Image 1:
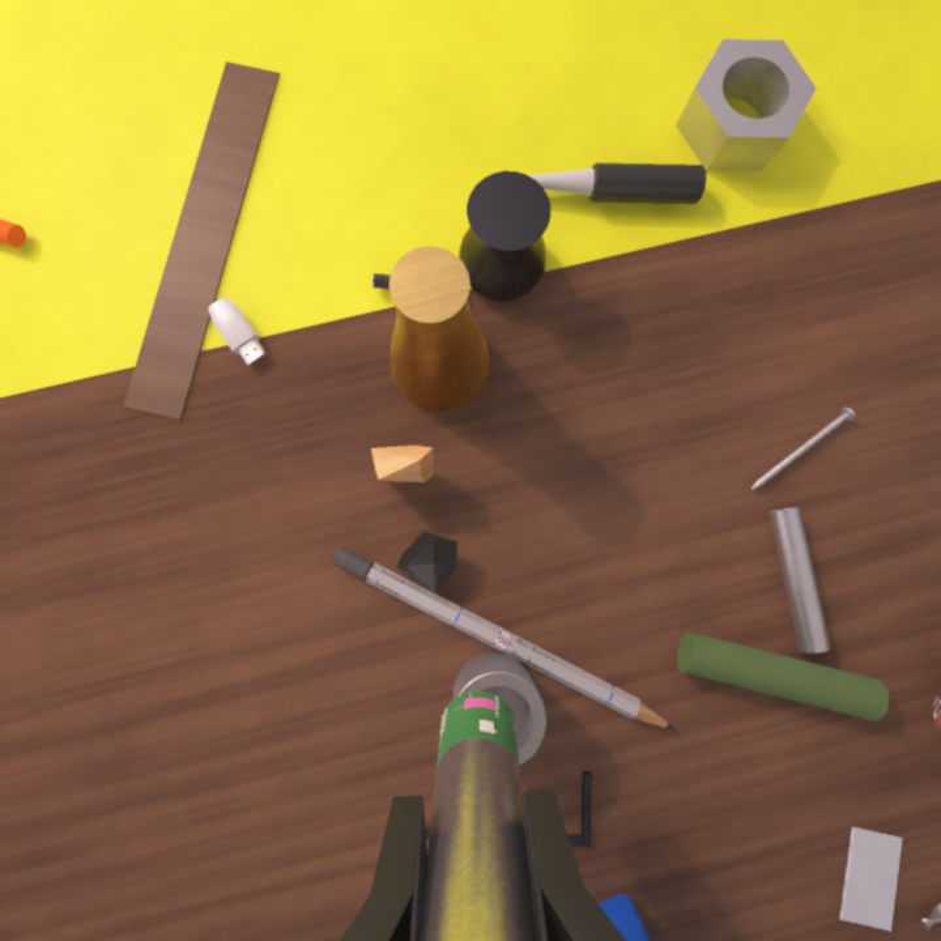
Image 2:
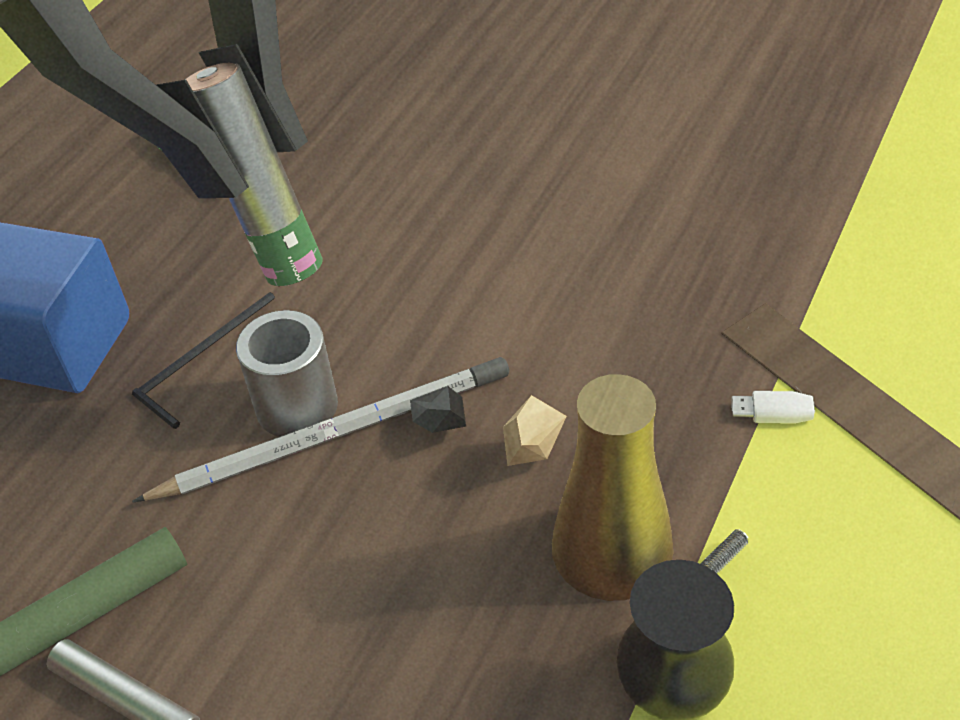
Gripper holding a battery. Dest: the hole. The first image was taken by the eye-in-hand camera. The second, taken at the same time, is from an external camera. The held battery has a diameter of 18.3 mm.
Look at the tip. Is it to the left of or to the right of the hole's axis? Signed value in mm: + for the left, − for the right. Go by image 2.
-10.3
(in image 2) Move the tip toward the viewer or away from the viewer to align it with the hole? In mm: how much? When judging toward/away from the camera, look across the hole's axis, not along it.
Away, 3.0 mm
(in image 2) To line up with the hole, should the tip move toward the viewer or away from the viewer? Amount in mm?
Away, 3.0 mm
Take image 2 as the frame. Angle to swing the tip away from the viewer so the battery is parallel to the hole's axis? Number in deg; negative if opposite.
17
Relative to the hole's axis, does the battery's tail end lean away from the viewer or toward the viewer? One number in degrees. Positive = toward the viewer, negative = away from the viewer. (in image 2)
-17
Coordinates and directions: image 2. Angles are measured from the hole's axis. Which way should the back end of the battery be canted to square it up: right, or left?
It should be canted right.
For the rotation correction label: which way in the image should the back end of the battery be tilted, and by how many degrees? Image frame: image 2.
Right, 9°
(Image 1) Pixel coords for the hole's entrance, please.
(499, 721)
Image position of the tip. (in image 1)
(478, 723)
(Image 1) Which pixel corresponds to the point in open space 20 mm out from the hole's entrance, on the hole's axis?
(503, 743)
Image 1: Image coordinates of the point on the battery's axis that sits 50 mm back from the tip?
(477, 907)
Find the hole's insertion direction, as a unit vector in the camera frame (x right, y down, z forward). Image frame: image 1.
[-0.01, 0.12, 0.99]
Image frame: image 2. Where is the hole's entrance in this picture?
(279, 341)
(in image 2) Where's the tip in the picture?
(294, 269)
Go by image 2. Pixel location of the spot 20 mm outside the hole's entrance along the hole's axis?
(267, 298)
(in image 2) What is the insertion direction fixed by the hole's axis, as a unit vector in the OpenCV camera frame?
[0.06, 0.66, 0.75]
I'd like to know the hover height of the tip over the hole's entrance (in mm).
31.8 mm
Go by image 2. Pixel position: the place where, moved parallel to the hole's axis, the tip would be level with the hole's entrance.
(312, 339)
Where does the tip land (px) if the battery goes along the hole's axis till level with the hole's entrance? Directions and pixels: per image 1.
(475, 692)
